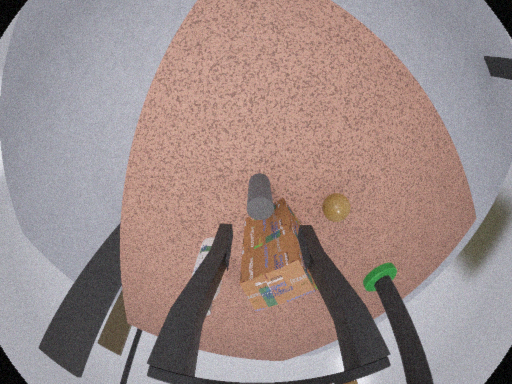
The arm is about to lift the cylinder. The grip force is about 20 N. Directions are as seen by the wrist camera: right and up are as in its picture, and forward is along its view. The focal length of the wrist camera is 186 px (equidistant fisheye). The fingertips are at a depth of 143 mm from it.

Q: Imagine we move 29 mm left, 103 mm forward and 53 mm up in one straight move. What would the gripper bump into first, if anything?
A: The cylinder

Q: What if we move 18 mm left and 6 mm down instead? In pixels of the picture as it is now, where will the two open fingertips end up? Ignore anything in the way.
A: (211, 237) and (276, 239)

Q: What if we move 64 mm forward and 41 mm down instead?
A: (240, 253) and (284, 253)

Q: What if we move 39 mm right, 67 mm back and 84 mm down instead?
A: (289, 373) and (361, 358)

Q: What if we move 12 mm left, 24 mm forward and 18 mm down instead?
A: (223, 243) and (279, 244)
